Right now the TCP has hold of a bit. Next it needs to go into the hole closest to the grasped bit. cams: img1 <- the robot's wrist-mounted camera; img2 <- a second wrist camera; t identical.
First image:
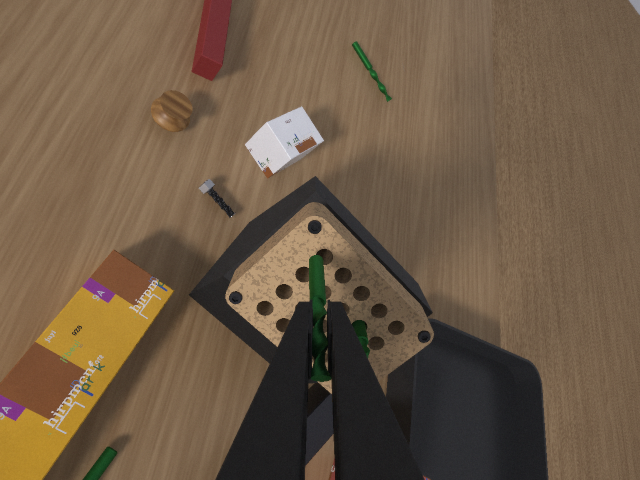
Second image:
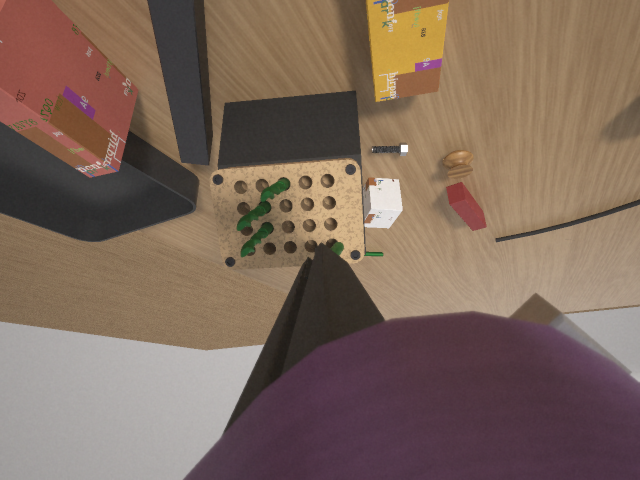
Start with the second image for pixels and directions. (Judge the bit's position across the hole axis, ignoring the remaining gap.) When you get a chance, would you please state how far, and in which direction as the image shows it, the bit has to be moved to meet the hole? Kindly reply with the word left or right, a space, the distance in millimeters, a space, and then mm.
left 3.9 mm
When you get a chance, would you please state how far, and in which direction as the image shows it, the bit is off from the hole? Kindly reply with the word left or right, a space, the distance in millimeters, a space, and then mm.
right 3.9 mm
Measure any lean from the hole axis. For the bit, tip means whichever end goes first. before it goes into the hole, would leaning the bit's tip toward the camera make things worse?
no
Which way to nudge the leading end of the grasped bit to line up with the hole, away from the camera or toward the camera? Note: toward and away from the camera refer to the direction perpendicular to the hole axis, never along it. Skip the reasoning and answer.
away
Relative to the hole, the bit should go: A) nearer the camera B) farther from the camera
B
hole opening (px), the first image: (324, 257)
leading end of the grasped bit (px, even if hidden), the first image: (316, 260)
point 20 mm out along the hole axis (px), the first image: (325, 276)
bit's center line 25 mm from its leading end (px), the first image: (317, 295)
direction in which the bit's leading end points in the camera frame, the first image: [-0.03, -0.48, 0.87]
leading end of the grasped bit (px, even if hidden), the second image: (338, 246)
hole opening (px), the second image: (332, 244)
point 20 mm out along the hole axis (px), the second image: (330, 254)
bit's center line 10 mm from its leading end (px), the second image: (336, 250)
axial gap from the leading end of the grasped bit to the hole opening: 9.0 mm
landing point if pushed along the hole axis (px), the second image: (339, 242)
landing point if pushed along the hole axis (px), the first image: (316, 252)
